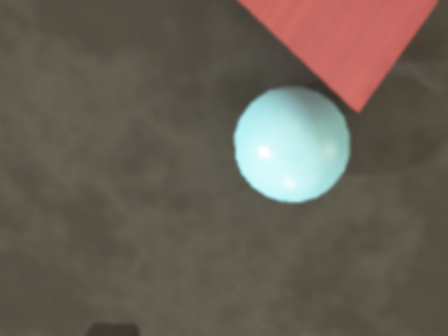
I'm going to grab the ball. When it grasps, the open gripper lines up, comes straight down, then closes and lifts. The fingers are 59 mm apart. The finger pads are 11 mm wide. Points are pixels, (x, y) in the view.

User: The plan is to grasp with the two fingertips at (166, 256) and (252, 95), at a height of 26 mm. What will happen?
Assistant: A finger catches its edge, and pushes it aside.
